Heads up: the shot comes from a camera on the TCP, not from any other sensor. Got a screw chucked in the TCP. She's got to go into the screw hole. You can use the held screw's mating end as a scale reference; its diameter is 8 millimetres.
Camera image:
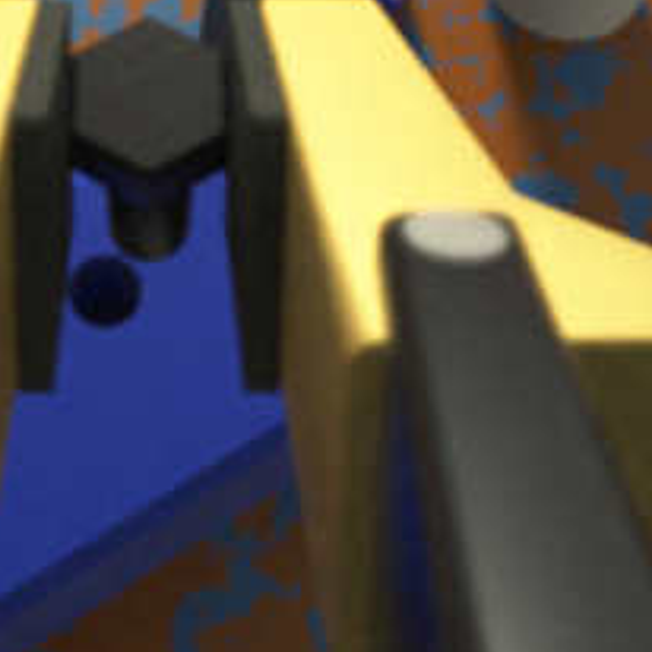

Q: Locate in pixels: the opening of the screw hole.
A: (104, 290)
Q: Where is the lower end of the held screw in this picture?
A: (149, 224)
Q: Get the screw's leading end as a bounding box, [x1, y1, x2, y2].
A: [108, 186, 189, 263]
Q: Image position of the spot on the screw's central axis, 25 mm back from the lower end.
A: (149, 107)
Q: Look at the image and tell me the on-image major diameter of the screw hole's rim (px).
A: 75 px
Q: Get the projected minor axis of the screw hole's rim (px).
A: 73 px
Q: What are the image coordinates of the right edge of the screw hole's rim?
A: (142, 292)
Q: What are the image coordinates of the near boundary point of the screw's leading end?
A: (146, 264)
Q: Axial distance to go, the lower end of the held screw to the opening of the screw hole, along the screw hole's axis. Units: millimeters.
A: 22 mm
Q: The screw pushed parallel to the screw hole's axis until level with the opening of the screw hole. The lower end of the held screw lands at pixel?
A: (141, 299)
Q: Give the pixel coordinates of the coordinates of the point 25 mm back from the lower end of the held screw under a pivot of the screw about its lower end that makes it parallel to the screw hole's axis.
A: (161, 106)
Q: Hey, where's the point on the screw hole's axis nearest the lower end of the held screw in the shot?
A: (106, 214)
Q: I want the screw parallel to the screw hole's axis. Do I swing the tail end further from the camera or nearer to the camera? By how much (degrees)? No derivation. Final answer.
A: 0°
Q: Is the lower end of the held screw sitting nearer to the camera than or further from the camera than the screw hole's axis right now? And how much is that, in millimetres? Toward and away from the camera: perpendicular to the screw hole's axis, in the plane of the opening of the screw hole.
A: Nearer, 1 mm
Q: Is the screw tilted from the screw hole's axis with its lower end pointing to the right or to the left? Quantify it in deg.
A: Right, 2°
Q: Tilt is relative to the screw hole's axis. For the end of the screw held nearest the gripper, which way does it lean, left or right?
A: left
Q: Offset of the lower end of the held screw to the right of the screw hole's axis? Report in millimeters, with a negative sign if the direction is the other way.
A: 4
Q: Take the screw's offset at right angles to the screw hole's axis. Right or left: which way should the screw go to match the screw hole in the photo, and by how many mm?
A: Left, 4 mm
